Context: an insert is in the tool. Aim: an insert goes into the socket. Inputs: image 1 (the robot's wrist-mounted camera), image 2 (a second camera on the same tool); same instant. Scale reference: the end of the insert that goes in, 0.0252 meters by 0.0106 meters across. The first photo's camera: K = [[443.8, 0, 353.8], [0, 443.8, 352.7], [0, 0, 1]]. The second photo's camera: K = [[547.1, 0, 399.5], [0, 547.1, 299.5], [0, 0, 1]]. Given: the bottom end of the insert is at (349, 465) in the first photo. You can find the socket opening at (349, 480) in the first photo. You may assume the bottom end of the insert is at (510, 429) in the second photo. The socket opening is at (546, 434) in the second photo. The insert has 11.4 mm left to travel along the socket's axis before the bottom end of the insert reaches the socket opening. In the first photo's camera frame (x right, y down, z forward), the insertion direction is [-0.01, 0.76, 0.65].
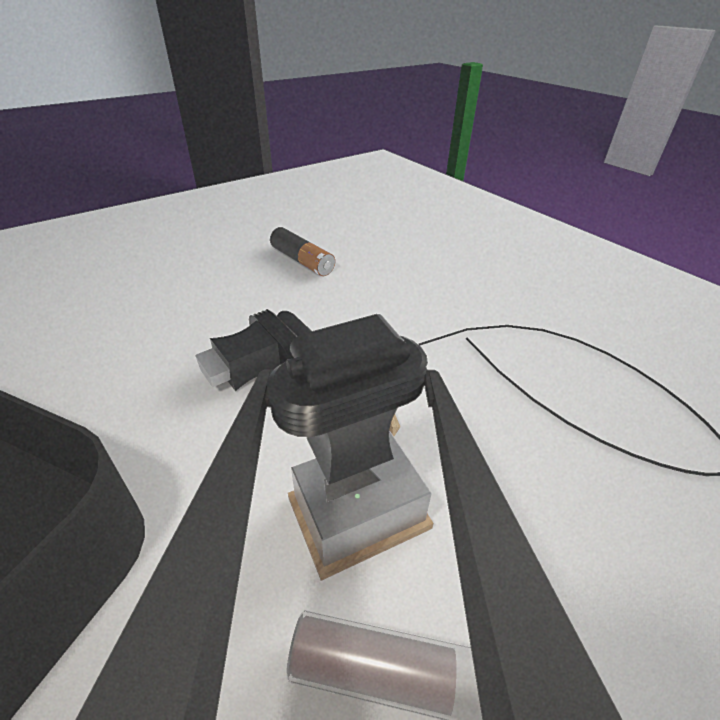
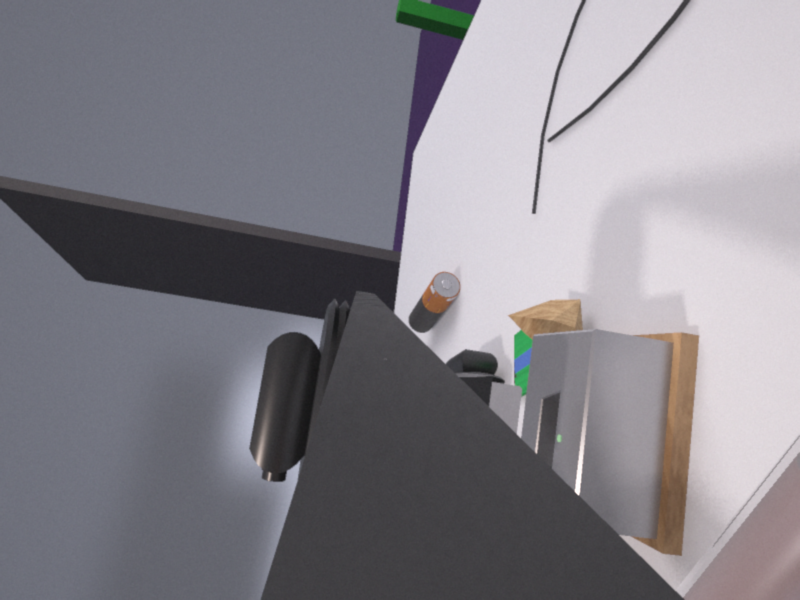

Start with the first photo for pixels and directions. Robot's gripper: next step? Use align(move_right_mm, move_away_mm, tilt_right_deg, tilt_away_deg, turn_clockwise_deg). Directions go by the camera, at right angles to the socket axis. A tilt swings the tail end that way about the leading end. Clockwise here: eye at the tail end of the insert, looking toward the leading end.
align(0.0, 0.0, 0, 0, 0)

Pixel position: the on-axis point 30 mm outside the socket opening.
(349, 437)

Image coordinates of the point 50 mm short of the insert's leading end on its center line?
(349, 382)

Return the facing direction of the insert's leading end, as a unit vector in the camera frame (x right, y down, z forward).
[-0.01, 0.76, 0.65]

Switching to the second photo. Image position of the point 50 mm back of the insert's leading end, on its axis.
(340, 405)

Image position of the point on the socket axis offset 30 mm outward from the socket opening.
(448, 420)

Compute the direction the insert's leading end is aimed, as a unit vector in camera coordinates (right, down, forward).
[0.97, 0.17, 0.17]

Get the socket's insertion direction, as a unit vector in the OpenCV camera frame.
[0.97, 0.17, 0.17]

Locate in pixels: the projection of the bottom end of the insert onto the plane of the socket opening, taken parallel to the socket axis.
(546, 434)

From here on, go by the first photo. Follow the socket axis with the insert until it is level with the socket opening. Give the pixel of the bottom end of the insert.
(349, 480)
